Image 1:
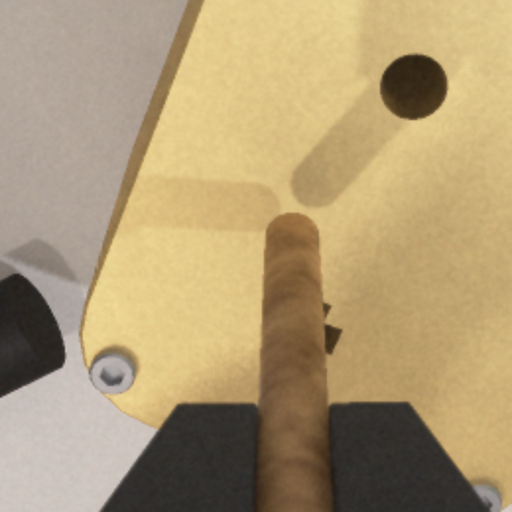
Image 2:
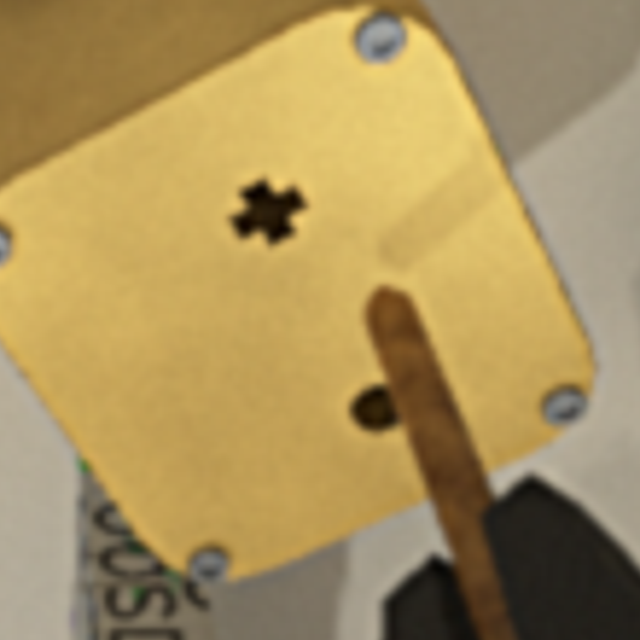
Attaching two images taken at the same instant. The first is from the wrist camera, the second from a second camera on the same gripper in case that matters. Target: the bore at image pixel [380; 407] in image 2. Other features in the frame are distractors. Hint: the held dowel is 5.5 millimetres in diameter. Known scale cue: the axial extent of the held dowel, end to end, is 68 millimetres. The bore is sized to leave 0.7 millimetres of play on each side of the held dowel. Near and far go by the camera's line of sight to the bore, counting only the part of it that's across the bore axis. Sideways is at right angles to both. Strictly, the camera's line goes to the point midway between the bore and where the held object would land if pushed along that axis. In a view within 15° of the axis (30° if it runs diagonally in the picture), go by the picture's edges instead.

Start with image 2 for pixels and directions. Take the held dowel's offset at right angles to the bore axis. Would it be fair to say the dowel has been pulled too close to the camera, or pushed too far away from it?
pulled
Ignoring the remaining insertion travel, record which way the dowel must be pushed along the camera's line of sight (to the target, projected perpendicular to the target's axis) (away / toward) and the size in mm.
Away, 17.5 mm
